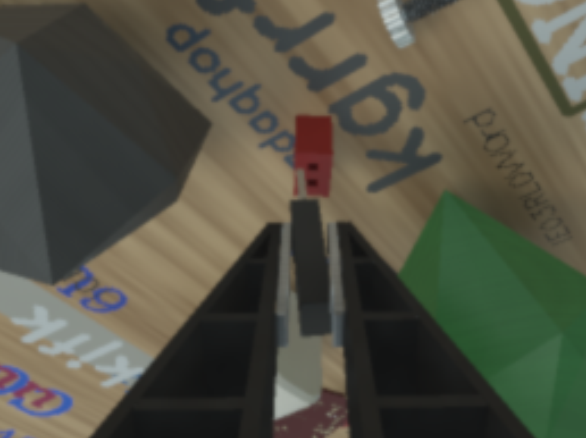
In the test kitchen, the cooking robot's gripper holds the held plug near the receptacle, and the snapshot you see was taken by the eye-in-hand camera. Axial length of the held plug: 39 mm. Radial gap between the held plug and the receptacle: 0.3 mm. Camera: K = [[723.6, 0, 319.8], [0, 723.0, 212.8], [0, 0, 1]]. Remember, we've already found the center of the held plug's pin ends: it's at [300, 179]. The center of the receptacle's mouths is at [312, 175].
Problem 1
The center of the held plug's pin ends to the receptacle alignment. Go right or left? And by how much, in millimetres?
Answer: 2.9 mm right
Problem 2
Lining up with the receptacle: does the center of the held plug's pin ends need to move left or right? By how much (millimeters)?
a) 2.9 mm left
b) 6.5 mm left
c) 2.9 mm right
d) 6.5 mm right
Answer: c
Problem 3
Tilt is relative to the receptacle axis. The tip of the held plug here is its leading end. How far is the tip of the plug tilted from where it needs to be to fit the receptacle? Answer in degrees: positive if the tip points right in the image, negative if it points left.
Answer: -4.8°
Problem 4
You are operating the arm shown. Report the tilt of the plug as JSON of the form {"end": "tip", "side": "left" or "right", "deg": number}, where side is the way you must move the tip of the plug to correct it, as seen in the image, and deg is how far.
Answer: {"end": "tip", "side": "right", "deg": 4.8}
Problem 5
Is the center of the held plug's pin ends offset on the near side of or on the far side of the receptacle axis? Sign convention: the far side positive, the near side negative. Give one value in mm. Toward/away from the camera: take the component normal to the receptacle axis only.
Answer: -2.4
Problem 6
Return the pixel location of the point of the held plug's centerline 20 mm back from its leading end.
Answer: [307, 246]
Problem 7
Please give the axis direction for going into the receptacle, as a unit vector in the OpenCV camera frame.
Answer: [-0.01, -0.72, 0.69]
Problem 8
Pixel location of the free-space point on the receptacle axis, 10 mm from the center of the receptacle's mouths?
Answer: [313, 206]
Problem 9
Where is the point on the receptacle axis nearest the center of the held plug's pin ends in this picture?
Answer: [312, 187]
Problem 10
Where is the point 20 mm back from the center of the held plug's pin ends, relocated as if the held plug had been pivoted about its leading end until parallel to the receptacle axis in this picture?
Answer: [299, 246]
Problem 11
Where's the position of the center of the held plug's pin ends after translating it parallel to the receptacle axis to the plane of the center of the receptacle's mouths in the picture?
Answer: [300, 168]
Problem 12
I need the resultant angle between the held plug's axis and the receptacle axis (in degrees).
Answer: 4.8
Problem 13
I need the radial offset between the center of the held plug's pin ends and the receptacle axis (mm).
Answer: 3.8
